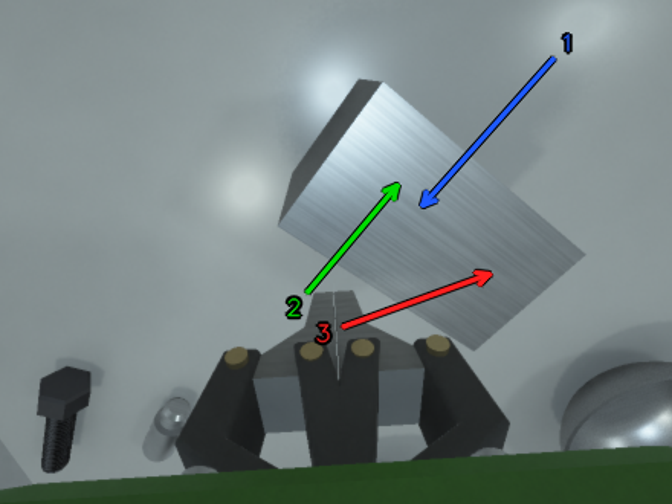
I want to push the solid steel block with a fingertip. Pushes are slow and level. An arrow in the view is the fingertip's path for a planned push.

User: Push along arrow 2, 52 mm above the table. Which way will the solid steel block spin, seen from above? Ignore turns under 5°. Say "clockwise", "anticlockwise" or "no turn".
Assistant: clockwise
